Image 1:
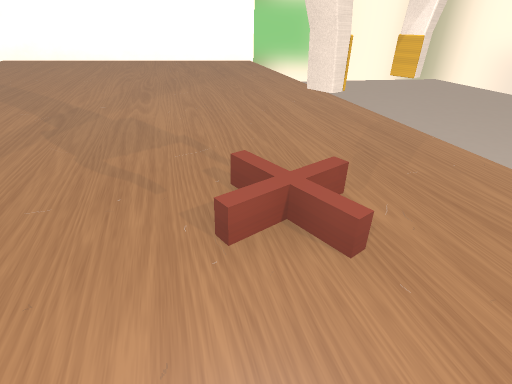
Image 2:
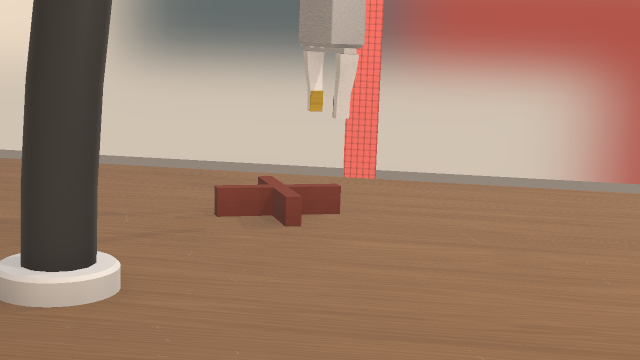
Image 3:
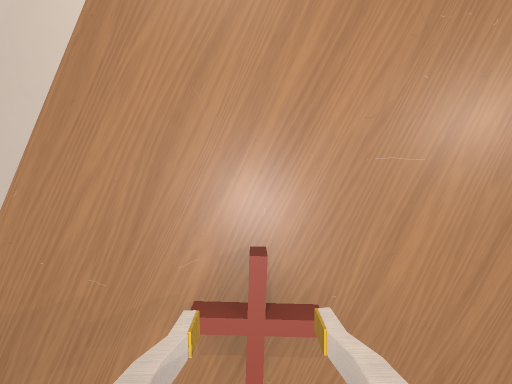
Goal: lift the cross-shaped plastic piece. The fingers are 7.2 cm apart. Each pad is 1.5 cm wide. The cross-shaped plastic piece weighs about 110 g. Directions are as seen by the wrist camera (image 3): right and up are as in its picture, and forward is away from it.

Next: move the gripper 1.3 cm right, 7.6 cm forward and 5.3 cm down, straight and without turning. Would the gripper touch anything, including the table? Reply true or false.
false

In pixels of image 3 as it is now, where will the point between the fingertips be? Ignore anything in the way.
[271, 339]
